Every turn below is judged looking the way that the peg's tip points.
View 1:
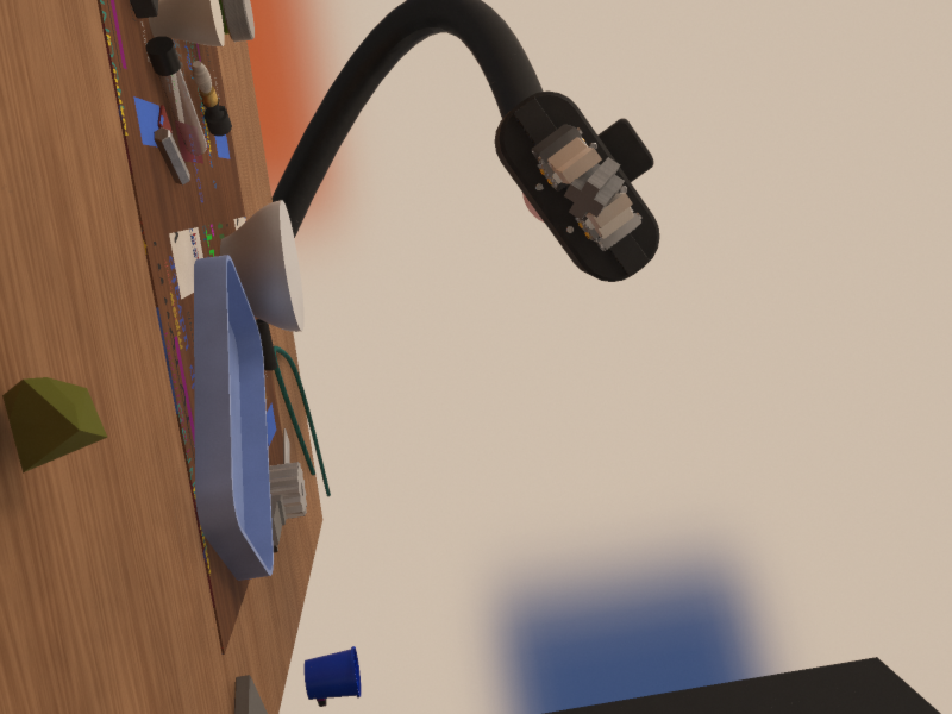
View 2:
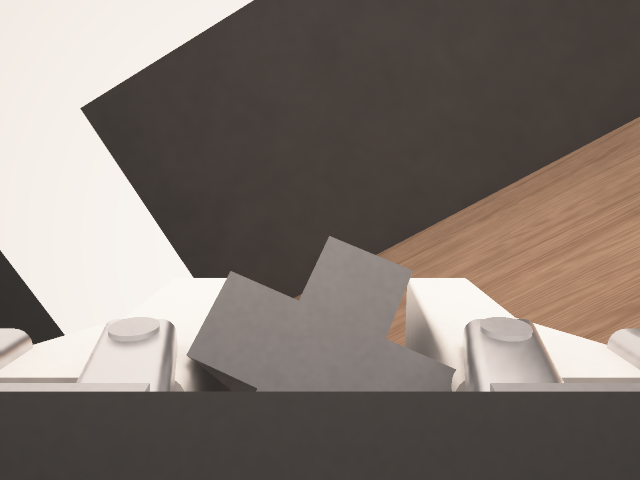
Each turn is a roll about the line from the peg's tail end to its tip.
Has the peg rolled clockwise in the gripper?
Yes
